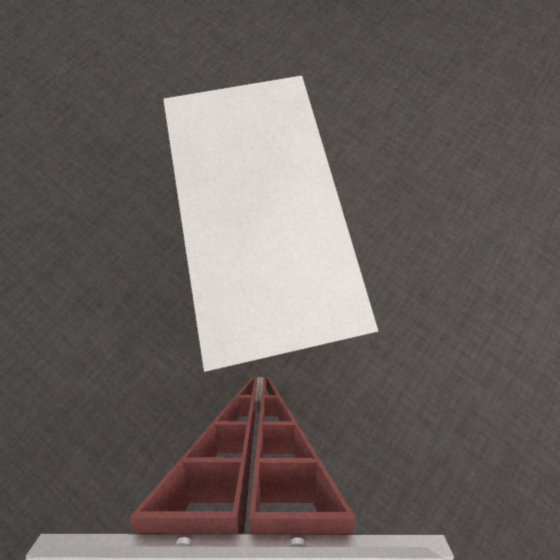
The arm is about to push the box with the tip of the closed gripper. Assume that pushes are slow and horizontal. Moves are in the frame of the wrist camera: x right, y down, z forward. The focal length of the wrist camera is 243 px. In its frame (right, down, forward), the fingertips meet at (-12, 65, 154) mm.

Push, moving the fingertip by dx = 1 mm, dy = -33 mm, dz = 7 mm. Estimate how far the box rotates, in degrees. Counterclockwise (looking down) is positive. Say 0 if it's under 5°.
0
